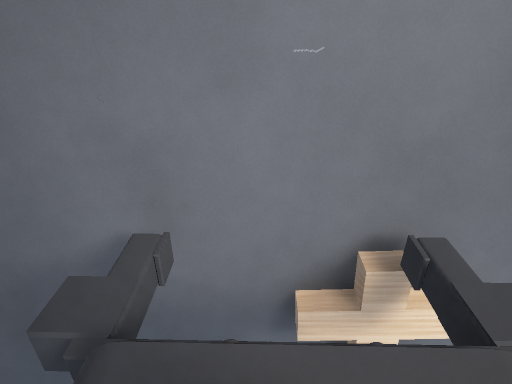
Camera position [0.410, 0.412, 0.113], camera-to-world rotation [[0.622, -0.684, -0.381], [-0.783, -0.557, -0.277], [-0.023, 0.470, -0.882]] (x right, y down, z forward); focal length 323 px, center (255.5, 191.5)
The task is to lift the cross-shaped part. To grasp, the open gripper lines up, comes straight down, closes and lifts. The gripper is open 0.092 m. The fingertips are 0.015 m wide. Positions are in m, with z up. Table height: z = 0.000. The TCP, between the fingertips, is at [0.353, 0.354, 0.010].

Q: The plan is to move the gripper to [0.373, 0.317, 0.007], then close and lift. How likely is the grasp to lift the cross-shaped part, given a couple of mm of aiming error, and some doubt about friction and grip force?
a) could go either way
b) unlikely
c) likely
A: c
